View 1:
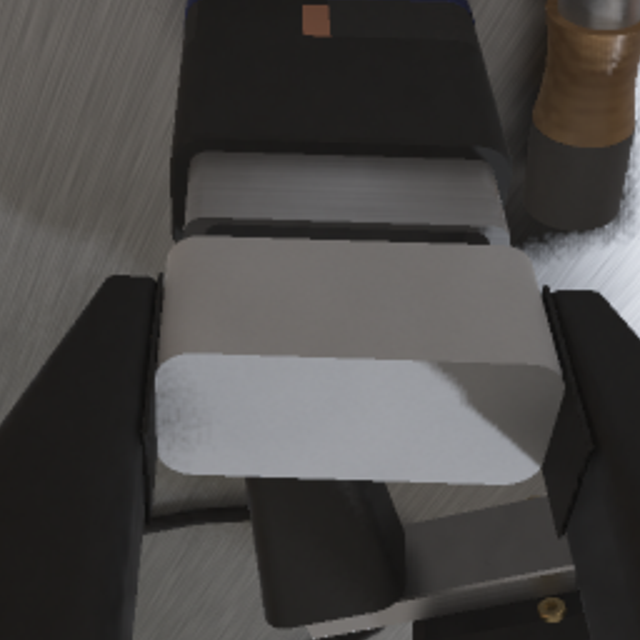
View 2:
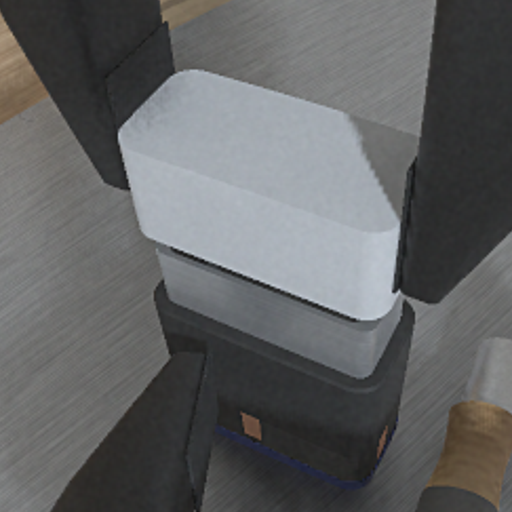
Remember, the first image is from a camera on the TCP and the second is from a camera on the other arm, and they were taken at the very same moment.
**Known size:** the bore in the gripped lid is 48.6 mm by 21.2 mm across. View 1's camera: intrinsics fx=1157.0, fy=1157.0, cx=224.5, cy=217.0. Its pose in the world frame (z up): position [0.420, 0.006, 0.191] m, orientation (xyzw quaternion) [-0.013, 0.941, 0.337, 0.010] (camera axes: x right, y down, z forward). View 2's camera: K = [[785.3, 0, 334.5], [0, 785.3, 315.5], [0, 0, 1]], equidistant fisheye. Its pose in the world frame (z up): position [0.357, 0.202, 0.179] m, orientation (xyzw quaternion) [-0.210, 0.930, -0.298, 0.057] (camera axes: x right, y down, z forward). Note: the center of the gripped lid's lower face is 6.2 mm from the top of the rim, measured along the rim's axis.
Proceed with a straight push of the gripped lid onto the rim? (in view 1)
Yes. It's lined up and straight, so slide it straight on.
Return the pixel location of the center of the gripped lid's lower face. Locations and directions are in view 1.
(345, 301)
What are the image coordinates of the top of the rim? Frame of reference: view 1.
(342, 272)
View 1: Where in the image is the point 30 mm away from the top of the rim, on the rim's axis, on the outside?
(355, 431)
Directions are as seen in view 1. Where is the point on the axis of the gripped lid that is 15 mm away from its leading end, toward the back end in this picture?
(351, 379)
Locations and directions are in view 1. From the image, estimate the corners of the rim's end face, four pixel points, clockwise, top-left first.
(183, 216), (513, 227), (491, 324), (184, 314)
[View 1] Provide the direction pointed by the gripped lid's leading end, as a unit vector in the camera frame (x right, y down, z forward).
[0.03, -0.63, 0.77]
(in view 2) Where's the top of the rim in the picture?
(279, 253)
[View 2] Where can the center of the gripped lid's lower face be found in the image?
(278, 232)
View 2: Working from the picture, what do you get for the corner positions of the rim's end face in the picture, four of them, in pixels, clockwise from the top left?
(200, 183), (412, 260), (372, 336), (149, 248)
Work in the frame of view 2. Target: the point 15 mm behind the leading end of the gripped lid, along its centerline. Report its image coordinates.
(274, 173)
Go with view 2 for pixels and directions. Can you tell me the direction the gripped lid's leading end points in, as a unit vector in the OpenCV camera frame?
[-0.02, 0.58, 0.82]
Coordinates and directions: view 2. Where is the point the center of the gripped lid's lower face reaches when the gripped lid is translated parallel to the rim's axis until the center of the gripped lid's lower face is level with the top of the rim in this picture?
(279, 253)
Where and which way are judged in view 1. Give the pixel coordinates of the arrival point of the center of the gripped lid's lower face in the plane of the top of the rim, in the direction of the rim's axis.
(342, 272)
